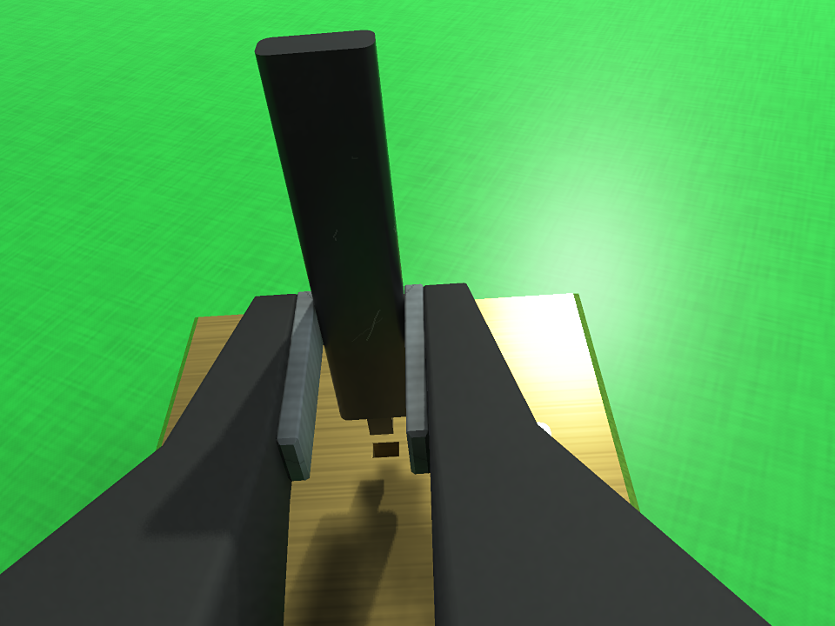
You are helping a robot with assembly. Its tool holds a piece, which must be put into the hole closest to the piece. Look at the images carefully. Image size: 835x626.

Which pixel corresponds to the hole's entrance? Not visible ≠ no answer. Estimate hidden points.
(385, 449)
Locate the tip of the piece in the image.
(382, 428)
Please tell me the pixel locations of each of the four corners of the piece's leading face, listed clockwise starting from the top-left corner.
(370, 423), (393, 422), (393, 434), (370, 435)
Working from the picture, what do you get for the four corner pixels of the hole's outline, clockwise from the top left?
(372, 443), (398, 441), (398, 456), (372, 457)
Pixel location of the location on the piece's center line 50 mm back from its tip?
(332, 141)
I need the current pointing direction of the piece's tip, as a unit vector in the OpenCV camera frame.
[0.07, 0.72, 0.69]
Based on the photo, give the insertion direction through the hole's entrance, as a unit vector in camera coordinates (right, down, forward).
[0.06, 0.72, 0.69]
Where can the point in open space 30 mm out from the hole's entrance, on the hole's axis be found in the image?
(363, 314)
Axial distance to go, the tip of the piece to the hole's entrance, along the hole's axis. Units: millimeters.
5.5 mm
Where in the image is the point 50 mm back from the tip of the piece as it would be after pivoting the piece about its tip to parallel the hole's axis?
(334, 140)
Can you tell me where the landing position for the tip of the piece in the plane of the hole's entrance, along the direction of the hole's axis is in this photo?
(385, 449)
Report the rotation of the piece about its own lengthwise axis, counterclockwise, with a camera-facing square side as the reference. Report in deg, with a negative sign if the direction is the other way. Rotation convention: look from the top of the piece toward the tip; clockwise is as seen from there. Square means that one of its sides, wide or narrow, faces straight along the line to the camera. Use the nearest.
-9
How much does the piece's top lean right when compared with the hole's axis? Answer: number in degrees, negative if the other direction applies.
0
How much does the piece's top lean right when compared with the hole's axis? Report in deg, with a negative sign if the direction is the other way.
0
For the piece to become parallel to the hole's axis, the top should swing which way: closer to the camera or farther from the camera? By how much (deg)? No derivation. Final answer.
0°
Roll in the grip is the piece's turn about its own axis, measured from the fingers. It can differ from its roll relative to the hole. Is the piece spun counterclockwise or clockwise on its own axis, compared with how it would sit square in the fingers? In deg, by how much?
0°
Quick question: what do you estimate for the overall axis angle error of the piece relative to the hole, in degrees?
0°
